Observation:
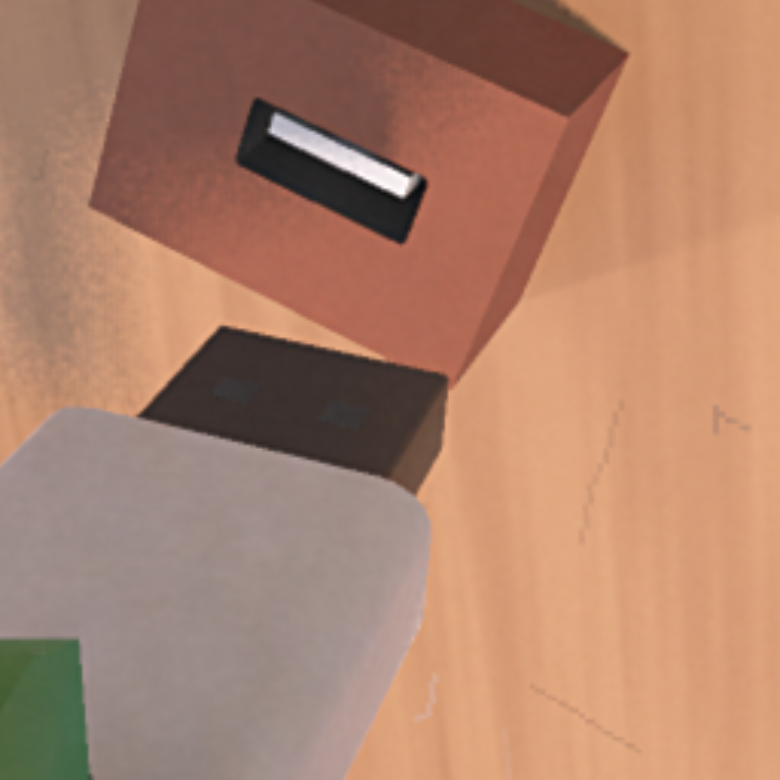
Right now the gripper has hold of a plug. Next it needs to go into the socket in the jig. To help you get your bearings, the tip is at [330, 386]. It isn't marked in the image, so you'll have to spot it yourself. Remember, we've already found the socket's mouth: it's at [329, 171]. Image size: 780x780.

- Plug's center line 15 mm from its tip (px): [206, 555]
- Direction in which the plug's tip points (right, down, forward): [0.37, -0.47, 0.80]
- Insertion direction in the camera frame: [0.41, -0.42, 0.81]
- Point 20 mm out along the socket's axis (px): [179, 289]
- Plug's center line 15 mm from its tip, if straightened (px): [190, 537]
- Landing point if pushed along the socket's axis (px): [468, 237]
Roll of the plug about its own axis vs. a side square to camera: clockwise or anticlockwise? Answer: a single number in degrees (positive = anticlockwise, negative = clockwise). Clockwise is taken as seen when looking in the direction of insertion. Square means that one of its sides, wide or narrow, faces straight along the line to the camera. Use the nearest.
28
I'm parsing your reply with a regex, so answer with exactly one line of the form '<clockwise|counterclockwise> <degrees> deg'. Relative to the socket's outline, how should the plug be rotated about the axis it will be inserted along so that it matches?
clockwise 15 deg
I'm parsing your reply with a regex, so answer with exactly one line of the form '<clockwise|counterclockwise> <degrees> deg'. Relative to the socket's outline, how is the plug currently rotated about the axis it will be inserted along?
counterclockwise 15 deg
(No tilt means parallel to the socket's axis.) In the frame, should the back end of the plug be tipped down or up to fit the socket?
up
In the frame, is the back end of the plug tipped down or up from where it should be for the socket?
down
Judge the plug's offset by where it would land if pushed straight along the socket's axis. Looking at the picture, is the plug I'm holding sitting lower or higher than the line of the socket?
lower
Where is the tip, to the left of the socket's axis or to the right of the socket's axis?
Right
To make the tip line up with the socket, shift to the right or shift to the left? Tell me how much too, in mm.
9.2 mm left
